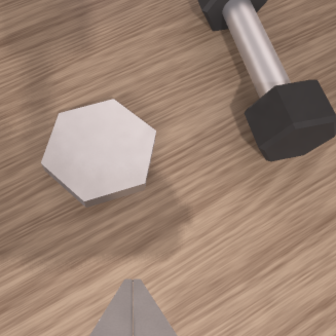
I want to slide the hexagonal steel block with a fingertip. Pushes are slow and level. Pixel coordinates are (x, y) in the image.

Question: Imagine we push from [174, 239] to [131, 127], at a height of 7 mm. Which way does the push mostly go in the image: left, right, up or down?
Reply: up

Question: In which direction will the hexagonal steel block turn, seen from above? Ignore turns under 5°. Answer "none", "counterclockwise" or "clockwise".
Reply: counterclockwise
